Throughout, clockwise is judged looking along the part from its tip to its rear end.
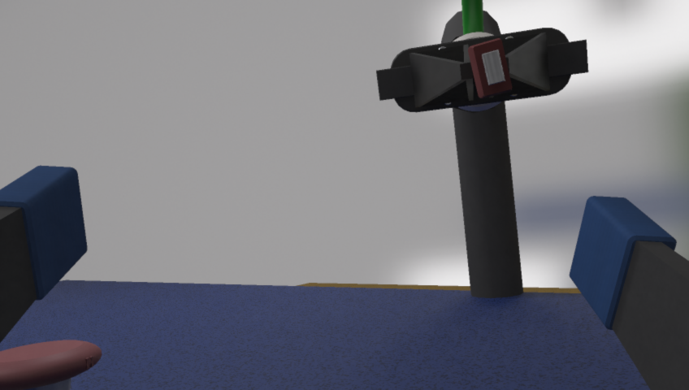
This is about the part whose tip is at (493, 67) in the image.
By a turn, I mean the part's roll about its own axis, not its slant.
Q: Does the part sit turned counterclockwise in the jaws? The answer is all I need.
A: Yes
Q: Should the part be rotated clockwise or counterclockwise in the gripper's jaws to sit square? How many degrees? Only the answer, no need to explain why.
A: 7° clockwise
